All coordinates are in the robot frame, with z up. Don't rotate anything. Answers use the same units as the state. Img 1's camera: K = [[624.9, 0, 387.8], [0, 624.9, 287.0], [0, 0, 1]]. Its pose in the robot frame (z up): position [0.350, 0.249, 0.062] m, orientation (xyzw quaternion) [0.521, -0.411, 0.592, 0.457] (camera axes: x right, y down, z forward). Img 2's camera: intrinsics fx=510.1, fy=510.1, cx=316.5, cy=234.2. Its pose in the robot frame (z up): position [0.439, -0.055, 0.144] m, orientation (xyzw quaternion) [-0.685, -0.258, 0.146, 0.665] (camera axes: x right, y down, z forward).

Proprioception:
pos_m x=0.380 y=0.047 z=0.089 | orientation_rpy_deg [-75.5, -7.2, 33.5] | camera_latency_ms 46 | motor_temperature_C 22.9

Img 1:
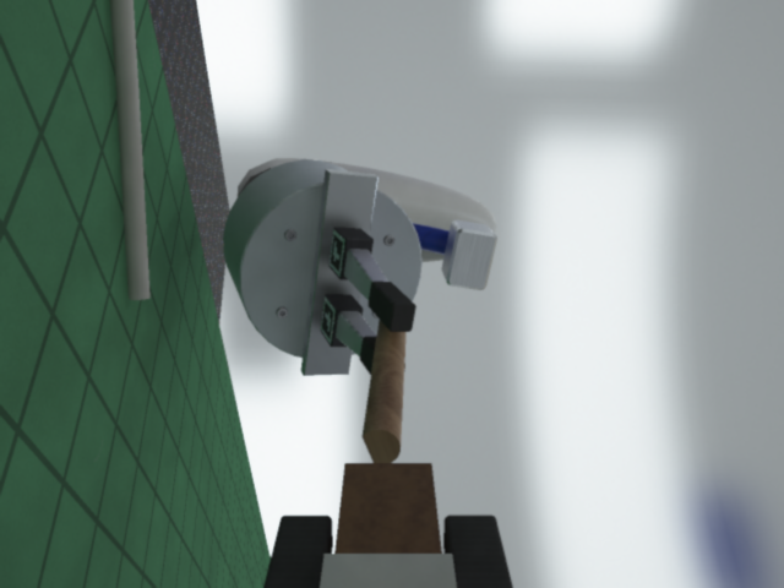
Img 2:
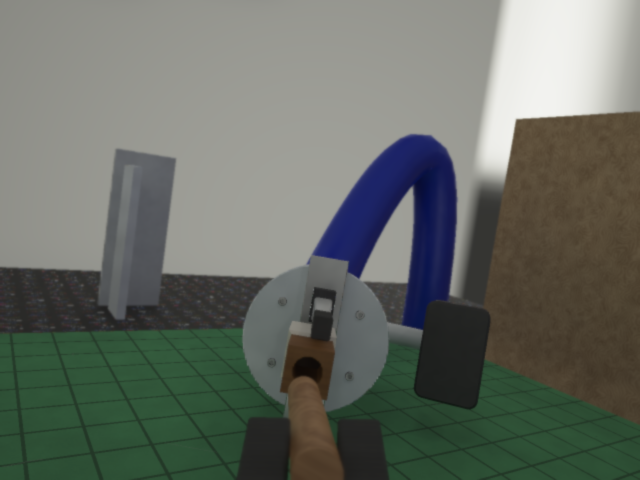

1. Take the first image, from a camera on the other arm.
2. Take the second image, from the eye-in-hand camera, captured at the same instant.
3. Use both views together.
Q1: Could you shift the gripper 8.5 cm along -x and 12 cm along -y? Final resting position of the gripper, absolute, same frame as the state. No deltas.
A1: x=0.295 y=-0.073 z=0.089

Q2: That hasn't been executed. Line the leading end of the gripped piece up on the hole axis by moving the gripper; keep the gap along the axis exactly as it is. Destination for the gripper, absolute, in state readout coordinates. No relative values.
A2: x=0.380 y=0.048 z=0.091
